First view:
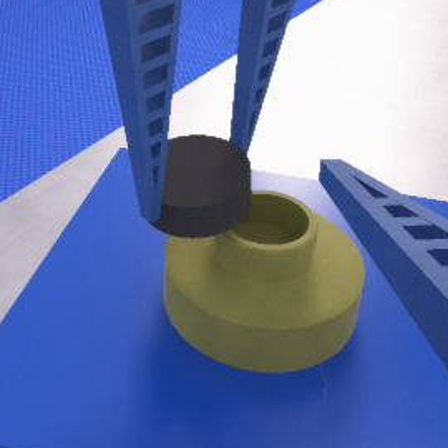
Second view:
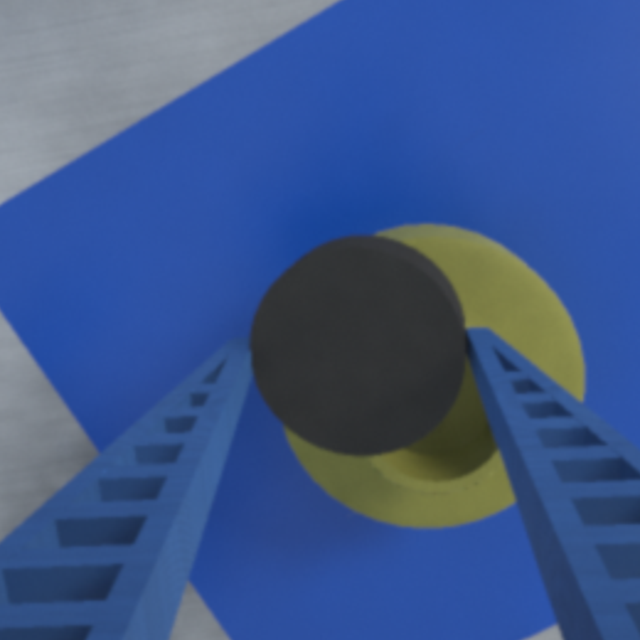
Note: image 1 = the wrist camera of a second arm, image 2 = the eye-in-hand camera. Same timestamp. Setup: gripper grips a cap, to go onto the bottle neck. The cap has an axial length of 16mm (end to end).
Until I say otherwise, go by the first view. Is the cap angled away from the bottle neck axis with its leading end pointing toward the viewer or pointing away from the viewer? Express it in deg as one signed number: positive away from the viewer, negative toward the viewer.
6.3

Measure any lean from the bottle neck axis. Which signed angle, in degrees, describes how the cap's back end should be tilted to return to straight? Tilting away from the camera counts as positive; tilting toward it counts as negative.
+6.3°
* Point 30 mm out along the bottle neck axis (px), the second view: (453, 478)
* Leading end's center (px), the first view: (195, 199)
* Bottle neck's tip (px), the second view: (438, 417)
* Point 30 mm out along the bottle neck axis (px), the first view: (272, 151)
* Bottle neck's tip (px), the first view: (266, 218)

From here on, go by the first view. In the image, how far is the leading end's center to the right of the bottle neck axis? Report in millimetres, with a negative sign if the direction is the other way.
-27.5

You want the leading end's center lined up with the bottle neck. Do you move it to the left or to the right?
Right
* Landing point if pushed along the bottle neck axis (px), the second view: (365, 326)
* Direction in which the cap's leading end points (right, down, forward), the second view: [0.13, -0.23, 0.96]
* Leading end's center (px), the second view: (365, 333)
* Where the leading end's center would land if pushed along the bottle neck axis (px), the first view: (195, 210)
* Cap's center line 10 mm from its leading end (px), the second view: (359, 346)
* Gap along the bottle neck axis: 5.4 mm
